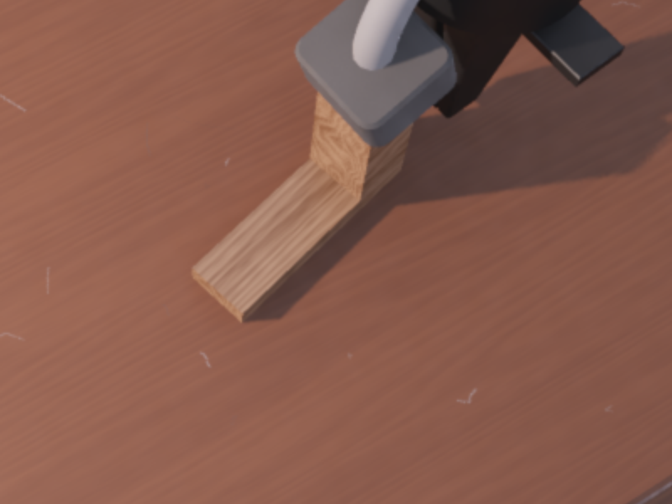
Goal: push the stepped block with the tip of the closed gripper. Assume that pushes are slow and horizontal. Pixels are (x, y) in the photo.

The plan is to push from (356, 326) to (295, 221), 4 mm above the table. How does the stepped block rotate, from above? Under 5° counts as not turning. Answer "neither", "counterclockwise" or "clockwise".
clockwise
